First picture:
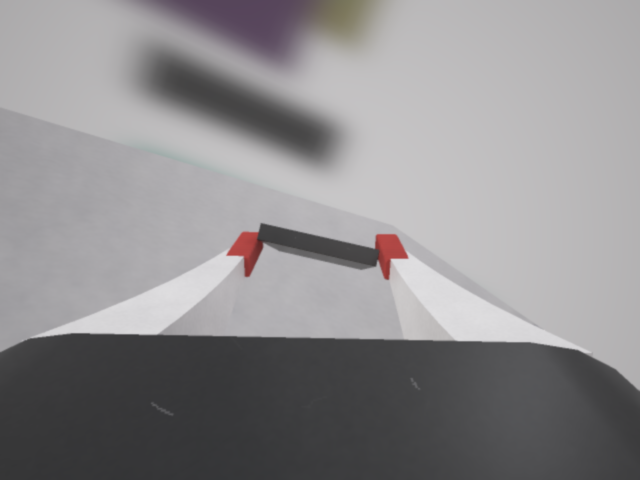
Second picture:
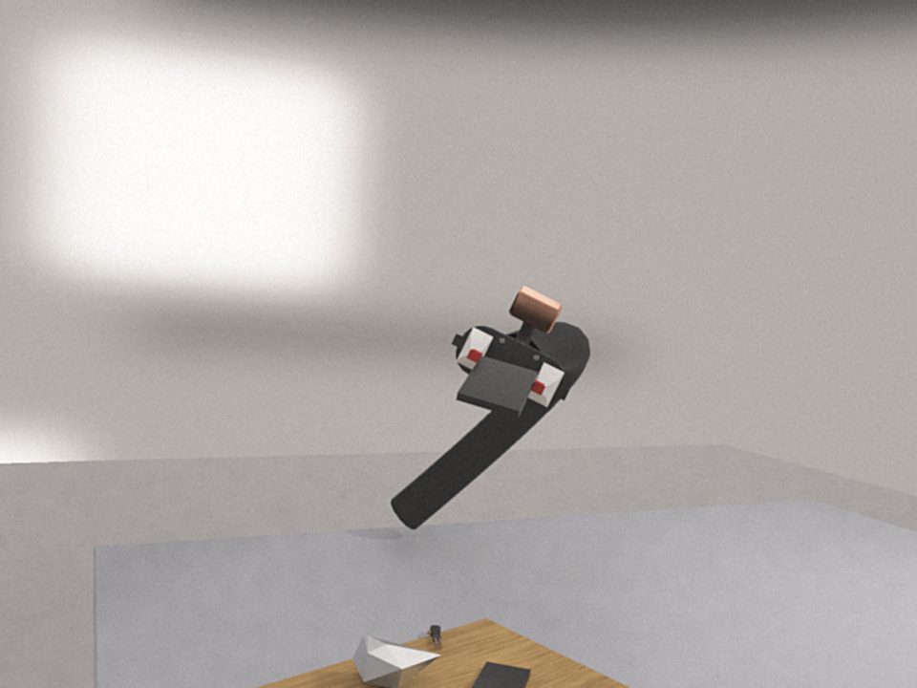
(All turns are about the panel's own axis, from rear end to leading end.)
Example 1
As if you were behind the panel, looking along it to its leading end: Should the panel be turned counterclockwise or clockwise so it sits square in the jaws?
Counterclockwise

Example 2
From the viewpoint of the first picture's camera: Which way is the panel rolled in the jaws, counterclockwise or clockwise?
Clockwise
